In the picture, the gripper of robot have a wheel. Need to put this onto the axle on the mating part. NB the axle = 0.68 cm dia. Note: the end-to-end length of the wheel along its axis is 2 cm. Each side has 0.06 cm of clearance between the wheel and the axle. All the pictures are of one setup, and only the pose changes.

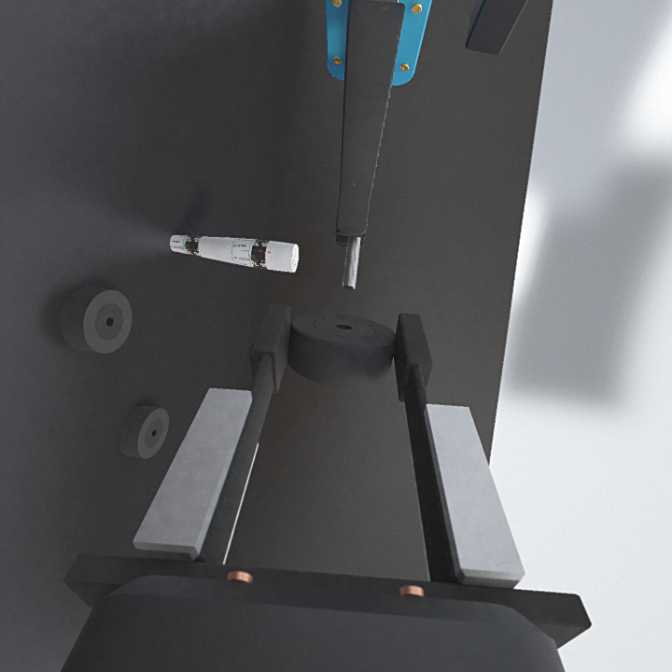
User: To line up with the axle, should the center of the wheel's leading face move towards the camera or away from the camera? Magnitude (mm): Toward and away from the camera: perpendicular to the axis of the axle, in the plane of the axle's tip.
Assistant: Away, 5.4 mm
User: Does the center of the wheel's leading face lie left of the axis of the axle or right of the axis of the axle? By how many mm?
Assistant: 0.0 mm
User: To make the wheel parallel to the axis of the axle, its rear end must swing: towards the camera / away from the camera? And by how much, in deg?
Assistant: Towards, 24 degrees
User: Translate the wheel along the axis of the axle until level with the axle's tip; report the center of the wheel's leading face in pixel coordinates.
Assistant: (348, 285)

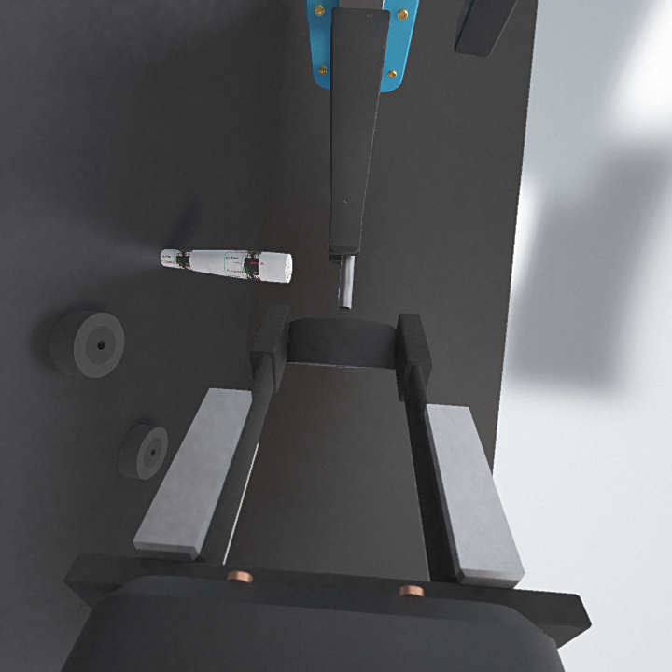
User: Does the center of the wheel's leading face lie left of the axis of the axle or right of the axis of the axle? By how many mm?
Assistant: 0.0 mm
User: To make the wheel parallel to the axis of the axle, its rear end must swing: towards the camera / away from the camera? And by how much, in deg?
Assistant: 0 degrees
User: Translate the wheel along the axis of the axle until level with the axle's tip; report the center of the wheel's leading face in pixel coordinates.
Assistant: (344, 308)

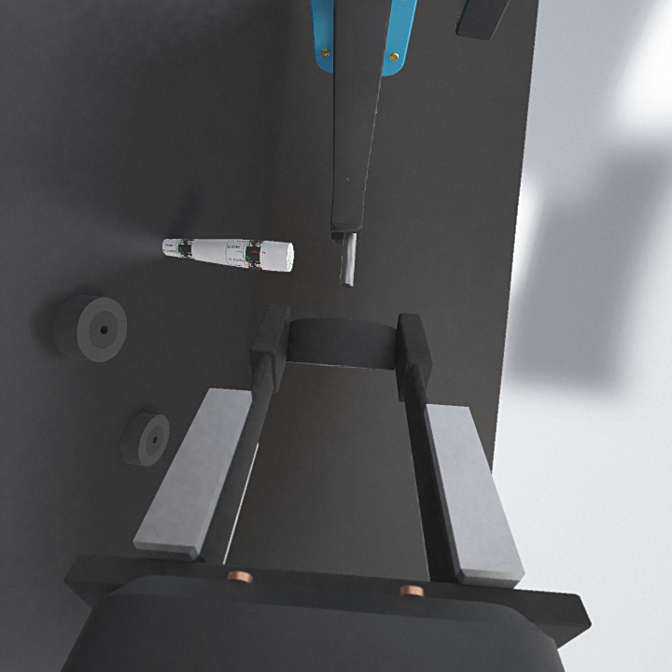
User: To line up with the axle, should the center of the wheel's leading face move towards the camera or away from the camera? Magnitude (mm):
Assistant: Away, 0.5 mm
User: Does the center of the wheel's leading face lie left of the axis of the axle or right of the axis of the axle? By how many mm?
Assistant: 0.0 mm
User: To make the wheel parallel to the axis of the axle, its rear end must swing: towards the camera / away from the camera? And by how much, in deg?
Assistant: 0 degrees
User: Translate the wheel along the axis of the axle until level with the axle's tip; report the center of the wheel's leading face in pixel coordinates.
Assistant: (346, 286)

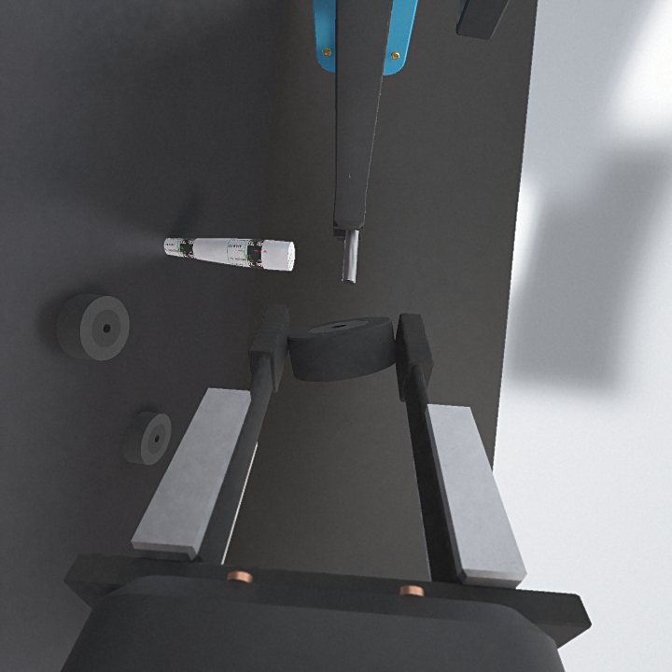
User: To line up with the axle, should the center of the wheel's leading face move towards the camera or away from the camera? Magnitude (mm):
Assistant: Away, 2.0 mm
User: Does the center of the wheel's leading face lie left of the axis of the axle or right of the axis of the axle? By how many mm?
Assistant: Left, 3.5 mm
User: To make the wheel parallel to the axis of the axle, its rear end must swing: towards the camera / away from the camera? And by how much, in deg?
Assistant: Towards, 16 degrees
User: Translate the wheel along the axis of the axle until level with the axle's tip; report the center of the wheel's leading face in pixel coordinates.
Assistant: (341, 281)

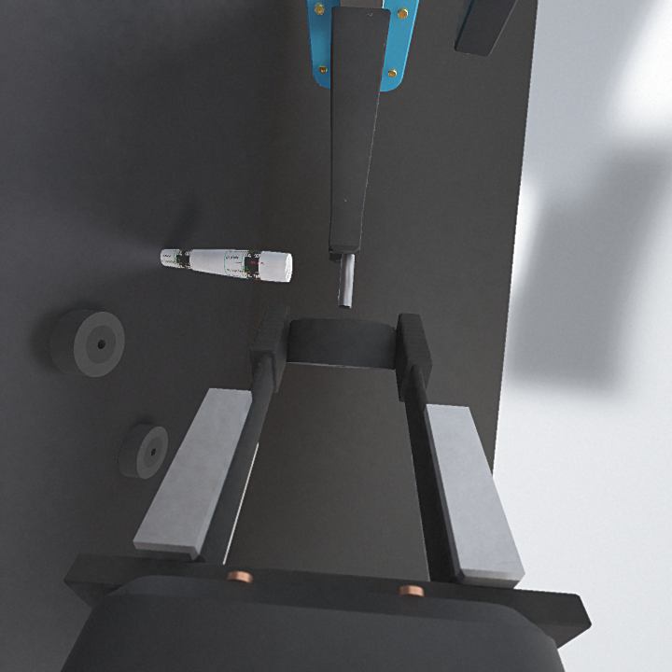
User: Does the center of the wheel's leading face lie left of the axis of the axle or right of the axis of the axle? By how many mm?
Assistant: 0.0 mm
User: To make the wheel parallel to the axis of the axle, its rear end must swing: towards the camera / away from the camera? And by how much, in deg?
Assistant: 0 degrees
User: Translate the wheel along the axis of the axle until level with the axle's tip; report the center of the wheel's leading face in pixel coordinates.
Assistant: (344, 307)

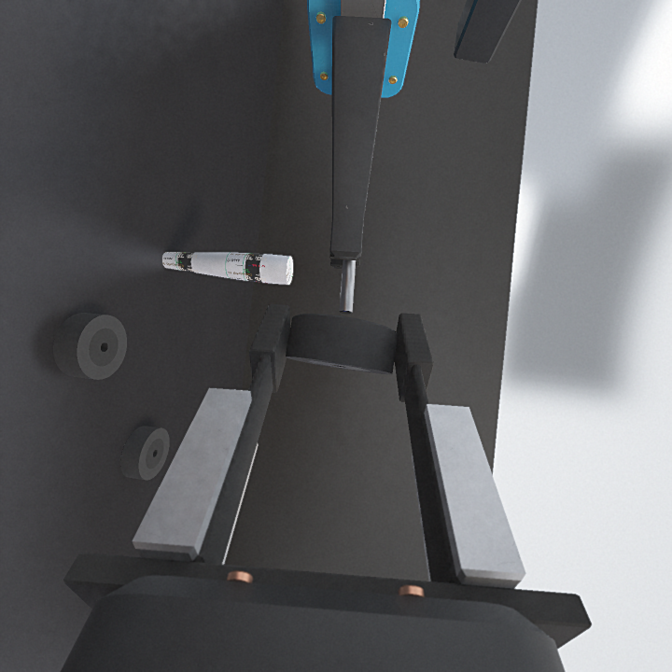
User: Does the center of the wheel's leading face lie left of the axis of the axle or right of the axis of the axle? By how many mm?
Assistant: Right, 0.1 mm
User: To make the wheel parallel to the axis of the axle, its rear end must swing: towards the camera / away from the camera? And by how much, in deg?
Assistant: Away, 1 degree
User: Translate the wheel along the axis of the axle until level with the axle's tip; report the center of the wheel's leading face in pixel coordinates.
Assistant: (345, 312)

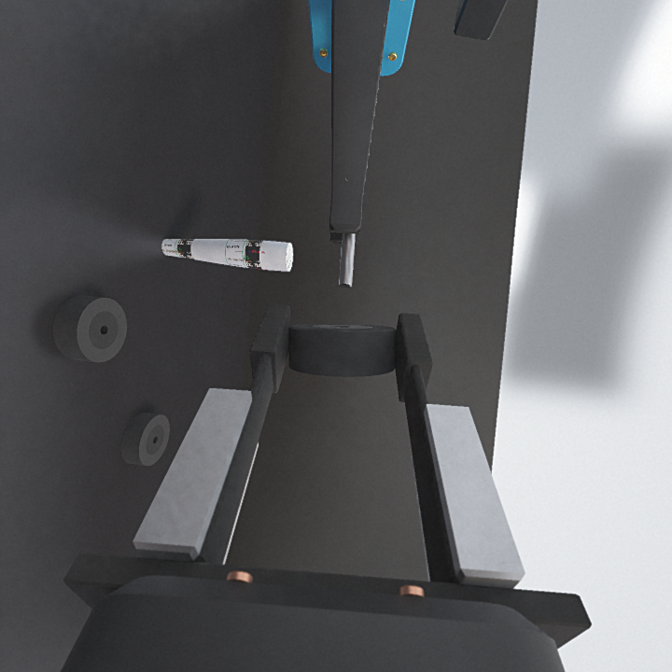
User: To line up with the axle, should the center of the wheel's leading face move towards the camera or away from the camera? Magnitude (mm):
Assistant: Away, 1.4 mm
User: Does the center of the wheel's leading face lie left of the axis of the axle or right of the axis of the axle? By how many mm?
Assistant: 0.0 mm
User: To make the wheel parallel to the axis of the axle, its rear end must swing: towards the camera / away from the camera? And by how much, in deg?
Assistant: Towards, 11 degrees
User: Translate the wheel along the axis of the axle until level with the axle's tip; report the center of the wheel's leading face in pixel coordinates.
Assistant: (345, 285)

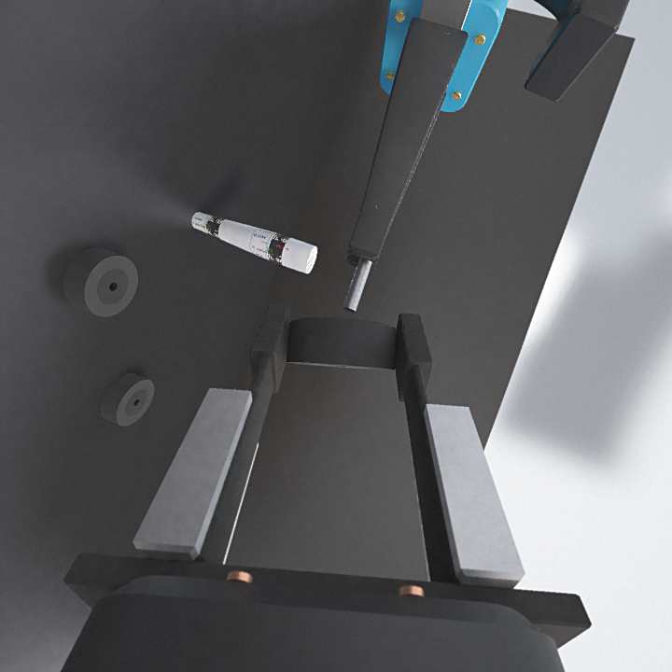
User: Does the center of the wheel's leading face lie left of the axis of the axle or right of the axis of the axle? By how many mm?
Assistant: Left, 0.1 mm
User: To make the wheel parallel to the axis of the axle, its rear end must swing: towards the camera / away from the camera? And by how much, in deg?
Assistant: 0 degrees
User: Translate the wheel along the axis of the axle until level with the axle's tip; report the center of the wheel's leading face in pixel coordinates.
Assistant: (348, 310)
